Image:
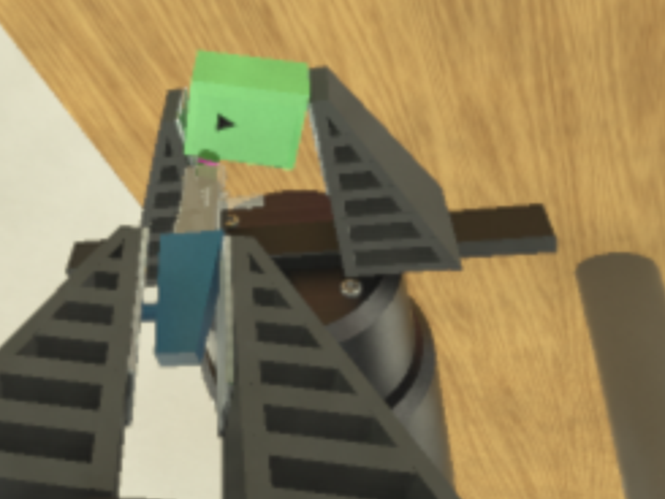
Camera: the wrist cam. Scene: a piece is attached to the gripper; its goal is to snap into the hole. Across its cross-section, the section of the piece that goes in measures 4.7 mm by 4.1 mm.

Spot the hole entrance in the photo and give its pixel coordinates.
[223, 123]
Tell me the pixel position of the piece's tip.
[208, 152]
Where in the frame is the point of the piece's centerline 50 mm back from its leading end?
[180, 338]
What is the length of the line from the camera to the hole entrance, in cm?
17.4 cm
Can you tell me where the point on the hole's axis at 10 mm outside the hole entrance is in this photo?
[220, 149]
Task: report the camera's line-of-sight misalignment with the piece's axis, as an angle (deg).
39.4°
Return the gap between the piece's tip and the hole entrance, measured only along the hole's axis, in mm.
11 mm
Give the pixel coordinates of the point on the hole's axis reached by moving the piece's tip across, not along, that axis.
[219, 153]
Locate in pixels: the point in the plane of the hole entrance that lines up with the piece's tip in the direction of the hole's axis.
[213, 122]
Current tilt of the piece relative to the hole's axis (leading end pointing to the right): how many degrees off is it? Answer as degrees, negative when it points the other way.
+0.2
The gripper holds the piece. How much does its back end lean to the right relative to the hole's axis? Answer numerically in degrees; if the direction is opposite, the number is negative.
-0.2
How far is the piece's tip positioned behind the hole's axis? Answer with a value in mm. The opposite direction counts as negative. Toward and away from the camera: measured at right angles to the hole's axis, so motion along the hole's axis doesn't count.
0
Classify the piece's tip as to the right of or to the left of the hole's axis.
left
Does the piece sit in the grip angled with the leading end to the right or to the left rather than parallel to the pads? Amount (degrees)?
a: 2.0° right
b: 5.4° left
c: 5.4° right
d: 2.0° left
c
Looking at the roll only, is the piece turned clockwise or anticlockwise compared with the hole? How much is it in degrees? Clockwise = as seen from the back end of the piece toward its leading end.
Unclear from this view: probably between 14.0° anticlockwise and 54.0° anticlockwise. A closer look or another angle would help.
